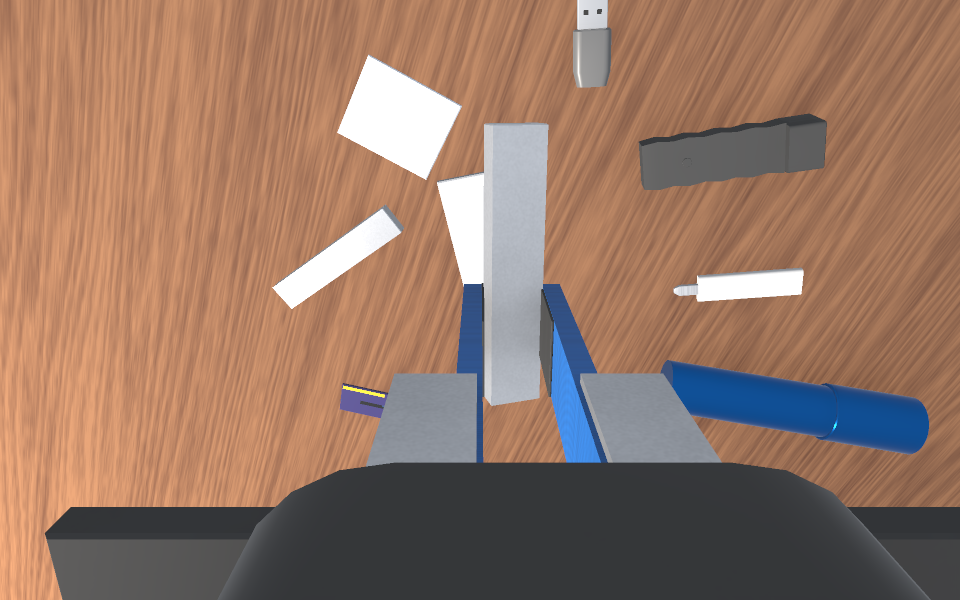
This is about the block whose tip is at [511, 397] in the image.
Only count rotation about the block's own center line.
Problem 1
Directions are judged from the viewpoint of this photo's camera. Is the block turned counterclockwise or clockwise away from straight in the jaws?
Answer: Counterclockwise
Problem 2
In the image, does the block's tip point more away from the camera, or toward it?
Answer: Away
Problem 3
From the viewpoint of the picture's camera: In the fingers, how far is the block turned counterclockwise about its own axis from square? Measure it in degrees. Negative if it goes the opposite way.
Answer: 19
